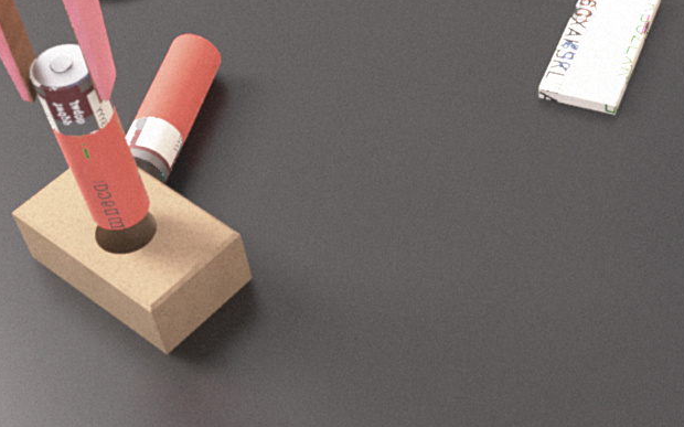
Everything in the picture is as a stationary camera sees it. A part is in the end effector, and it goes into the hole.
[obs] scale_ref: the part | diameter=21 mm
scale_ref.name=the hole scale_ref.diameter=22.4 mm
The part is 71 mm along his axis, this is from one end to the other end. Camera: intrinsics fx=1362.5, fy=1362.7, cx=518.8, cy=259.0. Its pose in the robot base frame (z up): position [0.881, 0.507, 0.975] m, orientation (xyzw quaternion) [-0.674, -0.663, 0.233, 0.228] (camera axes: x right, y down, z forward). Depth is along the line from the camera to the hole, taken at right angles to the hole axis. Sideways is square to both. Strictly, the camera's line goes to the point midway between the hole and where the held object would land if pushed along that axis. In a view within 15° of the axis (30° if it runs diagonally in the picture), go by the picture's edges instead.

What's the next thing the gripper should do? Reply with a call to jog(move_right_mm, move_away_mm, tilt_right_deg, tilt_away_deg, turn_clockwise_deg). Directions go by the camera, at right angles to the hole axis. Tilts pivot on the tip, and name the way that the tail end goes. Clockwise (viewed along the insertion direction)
jog(-1.1, -2.3, 1, -1, 0)

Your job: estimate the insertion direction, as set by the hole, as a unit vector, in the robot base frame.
[0.00, 0.00, -1.00]

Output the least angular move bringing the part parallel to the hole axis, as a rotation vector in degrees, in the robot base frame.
[-1, 0, 0]

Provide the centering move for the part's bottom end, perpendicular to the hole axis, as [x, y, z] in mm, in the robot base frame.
[2.5, -0.1, 0.0]

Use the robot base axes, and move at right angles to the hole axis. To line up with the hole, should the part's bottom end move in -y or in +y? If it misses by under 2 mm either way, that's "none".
none

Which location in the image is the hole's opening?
(125, 230)

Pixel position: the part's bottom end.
(120, 207)

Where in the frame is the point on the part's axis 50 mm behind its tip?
(80, 109)

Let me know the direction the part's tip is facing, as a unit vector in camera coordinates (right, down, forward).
[0.04, 0.62, 0.79]

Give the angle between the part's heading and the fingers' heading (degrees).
1°

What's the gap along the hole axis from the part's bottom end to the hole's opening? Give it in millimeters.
9.7 mm

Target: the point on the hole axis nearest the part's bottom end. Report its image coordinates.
(119, 213)

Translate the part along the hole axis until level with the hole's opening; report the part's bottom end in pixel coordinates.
(127, 225)

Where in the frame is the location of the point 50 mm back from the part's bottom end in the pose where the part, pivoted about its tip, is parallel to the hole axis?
(84, 109)

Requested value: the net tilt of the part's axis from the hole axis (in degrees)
1°
